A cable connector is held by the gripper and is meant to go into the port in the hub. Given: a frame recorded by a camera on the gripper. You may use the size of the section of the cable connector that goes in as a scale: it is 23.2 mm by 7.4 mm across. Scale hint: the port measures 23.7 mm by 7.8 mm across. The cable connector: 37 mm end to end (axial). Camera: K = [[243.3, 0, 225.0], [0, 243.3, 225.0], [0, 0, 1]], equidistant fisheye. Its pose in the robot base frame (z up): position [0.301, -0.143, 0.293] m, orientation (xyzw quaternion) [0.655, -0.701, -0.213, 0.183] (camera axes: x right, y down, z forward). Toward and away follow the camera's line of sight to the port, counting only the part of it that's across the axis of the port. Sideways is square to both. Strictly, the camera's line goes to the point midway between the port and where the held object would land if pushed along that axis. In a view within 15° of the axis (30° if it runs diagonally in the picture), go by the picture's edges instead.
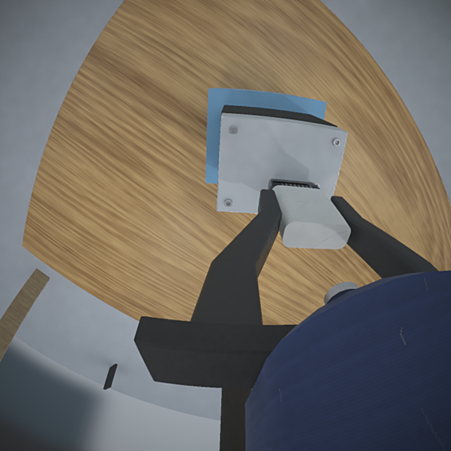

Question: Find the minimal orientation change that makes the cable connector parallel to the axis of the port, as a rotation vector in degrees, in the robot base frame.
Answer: [0, 0, 0]

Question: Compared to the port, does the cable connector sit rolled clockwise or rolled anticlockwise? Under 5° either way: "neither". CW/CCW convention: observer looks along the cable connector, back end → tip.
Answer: neither

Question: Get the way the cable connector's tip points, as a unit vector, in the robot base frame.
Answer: [0.00, 0.00, -1.00]

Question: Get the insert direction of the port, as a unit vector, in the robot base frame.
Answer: [0.00, 0.00, -1.00]

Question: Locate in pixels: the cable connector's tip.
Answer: [294, 191]

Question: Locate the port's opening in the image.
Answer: [293, 190]

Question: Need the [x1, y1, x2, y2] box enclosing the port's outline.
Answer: [268, 180, 318, 199]

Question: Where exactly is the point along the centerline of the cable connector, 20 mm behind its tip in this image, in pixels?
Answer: [305, 212]

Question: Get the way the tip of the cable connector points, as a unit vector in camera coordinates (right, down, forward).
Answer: [0.02, -0.54, 0.84]

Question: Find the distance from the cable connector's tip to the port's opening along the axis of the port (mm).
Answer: 1.8

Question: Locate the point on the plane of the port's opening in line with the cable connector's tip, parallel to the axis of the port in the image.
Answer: [293, 189]

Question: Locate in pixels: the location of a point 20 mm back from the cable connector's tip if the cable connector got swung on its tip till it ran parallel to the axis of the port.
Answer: [305, 212]
